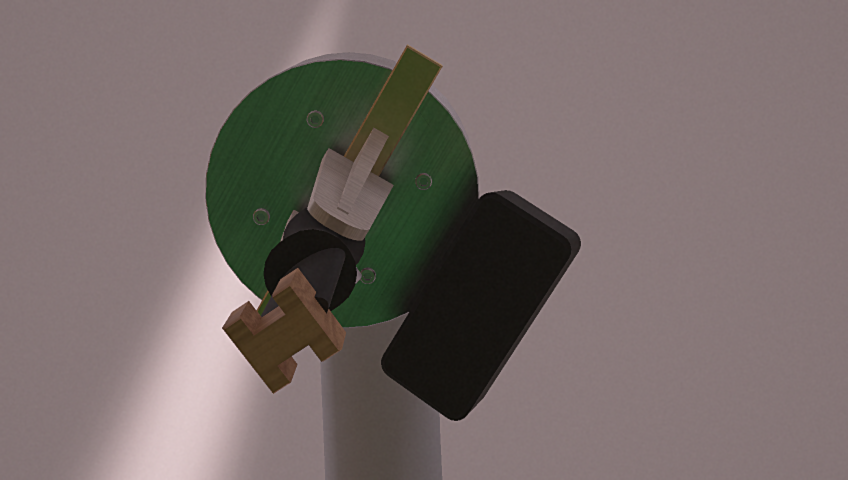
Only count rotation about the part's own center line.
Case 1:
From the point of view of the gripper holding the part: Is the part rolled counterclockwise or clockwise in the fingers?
Counterclockwise
